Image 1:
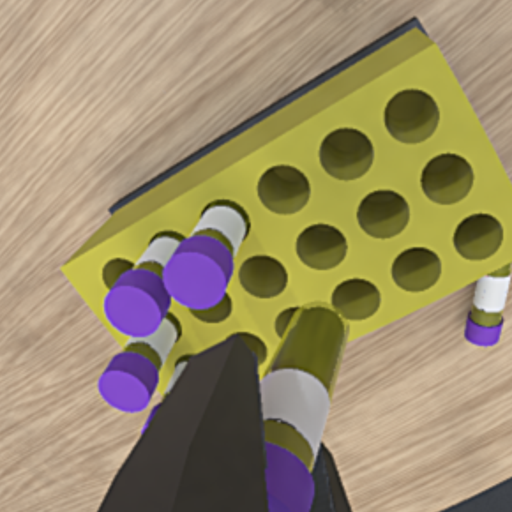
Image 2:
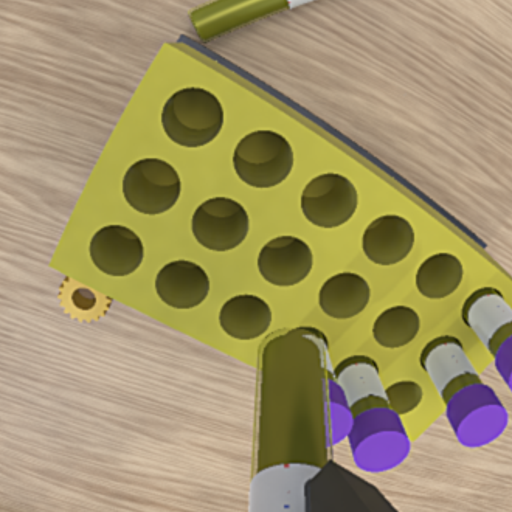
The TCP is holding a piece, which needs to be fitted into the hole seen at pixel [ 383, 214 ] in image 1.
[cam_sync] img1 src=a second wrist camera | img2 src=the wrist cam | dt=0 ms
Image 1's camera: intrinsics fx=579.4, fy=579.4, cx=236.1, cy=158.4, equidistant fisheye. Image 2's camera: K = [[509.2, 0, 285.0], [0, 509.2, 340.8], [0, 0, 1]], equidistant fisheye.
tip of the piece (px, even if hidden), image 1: (320,327)
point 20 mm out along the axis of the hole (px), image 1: (385,237)
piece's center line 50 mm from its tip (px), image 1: (284,421)
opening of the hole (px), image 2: (220,224)
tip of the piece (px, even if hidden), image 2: (291,351)
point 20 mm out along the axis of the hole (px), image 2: (219,246)
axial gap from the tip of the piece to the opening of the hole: 60.5 mm
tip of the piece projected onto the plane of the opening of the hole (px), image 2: (273,257)
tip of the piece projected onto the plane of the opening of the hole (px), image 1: (330,239)

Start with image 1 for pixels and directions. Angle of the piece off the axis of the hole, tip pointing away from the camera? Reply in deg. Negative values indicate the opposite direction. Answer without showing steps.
9

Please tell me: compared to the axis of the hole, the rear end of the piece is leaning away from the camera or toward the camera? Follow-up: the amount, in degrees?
toward, 9°

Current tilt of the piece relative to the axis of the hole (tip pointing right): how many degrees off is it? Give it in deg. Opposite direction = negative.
5

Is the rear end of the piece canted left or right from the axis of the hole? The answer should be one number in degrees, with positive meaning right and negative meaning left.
-5

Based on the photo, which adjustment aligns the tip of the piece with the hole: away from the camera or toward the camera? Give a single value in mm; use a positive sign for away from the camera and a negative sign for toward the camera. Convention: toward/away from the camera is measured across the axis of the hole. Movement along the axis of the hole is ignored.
-10.8
